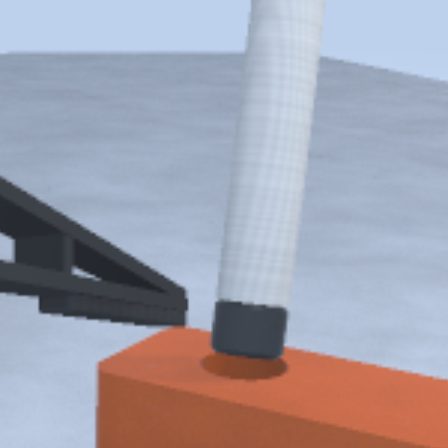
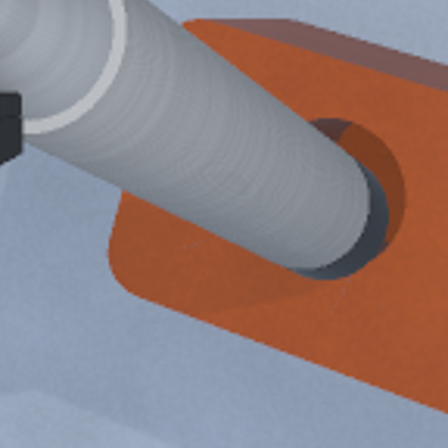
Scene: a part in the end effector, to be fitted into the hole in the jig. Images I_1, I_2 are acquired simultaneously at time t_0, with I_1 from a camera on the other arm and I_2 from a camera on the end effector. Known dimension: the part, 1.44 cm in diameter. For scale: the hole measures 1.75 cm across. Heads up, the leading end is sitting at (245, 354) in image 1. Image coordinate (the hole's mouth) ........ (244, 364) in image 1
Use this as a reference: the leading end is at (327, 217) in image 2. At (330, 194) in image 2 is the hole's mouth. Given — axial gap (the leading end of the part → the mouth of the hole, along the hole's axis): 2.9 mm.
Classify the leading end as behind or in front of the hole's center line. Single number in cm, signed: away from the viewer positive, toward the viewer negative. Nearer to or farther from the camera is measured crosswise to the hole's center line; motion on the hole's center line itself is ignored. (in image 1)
-0.24
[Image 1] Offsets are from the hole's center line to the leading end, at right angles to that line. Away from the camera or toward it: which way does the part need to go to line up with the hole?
away
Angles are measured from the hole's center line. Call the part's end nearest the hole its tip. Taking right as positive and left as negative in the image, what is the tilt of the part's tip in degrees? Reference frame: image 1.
-4°
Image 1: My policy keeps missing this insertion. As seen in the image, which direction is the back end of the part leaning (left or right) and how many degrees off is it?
Right, 4 degrees
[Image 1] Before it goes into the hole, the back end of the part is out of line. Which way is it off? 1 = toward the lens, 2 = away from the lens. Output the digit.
2
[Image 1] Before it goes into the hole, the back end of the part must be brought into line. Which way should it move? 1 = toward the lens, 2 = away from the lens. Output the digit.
1
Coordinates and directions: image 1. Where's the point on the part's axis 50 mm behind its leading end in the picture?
(276, 100)
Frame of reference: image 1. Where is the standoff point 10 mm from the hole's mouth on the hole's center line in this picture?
(247, 316)
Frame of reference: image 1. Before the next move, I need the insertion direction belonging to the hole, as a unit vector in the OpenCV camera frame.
[-0.03, 0.93, 0.36]
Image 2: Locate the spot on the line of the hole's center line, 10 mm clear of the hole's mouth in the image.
(303, 202)
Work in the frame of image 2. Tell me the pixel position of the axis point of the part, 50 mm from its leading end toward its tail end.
(185, 130)
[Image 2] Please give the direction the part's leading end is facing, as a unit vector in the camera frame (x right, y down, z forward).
[0.40, 0.26, 0.88]
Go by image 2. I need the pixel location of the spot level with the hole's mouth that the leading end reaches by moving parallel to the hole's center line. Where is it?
(334, 215)
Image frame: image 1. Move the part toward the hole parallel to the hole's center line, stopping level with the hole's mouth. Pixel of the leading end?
(245, 368)
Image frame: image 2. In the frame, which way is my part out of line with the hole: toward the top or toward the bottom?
bottom
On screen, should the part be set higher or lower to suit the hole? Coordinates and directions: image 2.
higher
